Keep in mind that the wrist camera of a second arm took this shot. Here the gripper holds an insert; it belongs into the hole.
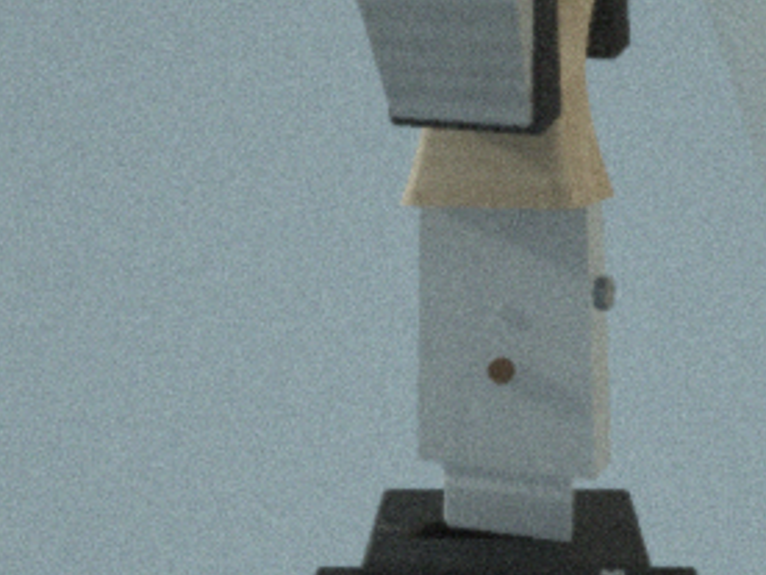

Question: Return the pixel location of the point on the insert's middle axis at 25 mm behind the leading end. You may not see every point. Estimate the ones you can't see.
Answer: [512, 359]
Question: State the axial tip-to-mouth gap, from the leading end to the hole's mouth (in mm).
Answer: 0.3
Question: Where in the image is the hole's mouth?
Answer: [478, 526]
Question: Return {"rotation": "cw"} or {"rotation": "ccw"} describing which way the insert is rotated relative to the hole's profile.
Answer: {"rotation": "cw"}
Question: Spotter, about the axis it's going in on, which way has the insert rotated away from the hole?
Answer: Clockwise
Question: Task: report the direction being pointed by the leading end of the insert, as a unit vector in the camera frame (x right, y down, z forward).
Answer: [0.01, 0.94, 0.33]
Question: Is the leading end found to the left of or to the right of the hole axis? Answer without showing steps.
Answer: Right
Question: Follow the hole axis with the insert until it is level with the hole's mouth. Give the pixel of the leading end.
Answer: [514, 526]
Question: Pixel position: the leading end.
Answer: [514, 524]
